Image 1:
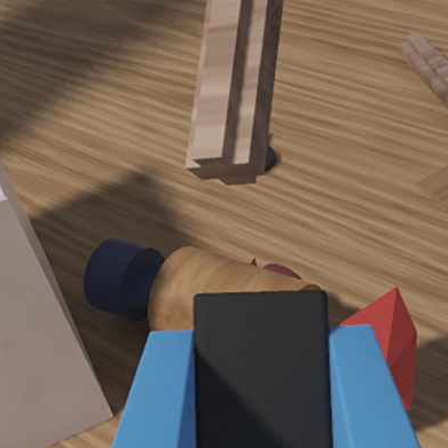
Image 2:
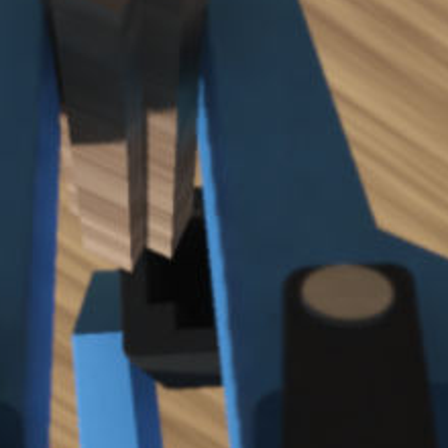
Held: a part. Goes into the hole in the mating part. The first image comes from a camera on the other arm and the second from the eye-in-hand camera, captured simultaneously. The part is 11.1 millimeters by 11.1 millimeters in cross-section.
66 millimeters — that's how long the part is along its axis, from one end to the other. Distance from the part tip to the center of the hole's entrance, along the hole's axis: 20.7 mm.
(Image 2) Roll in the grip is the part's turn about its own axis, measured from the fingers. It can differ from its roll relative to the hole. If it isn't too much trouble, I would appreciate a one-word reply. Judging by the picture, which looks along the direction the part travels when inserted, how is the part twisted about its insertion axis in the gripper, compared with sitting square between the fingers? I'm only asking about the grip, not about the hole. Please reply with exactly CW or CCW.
CW

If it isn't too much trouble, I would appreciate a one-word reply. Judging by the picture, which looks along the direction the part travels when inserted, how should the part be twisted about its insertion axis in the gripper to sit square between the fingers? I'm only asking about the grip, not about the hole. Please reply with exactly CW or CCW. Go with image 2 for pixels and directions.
CCW

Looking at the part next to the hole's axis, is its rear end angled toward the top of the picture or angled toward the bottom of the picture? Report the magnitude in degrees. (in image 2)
5 degrees up

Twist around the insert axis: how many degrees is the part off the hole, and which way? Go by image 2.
27°, clockwise

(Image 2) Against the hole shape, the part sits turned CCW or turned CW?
CW

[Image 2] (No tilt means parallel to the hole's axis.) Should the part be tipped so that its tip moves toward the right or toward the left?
Its tip should move toward the right.

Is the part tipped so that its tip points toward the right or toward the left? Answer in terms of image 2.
Its tip points toward the left.

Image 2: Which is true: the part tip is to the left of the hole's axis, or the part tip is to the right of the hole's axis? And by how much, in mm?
5 mm left

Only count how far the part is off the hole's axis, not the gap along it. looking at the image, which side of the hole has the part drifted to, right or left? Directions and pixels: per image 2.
left

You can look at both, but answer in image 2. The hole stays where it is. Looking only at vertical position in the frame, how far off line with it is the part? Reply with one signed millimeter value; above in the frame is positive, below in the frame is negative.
+2 mm

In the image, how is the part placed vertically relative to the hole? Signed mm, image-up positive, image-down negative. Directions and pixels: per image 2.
+2 mm

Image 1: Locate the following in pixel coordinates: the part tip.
(224, 171)

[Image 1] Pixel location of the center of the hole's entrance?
(260, 301)

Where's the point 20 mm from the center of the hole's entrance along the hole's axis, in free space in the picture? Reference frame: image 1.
(256, 170)

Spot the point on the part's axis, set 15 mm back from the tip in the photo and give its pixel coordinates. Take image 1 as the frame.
(235, 82)

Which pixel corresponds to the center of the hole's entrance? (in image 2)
(203, 269)

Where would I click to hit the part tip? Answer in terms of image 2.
(131, 211)

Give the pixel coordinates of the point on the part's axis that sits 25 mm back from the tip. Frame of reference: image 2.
(128, 131)

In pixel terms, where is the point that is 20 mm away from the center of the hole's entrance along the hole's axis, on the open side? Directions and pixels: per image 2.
(182, 236)

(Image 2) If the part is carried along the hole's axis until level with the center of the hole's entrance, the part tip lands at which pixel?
(158, 248)

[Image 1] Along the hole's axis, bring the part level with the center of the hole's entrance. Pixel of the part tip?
(227, 304)
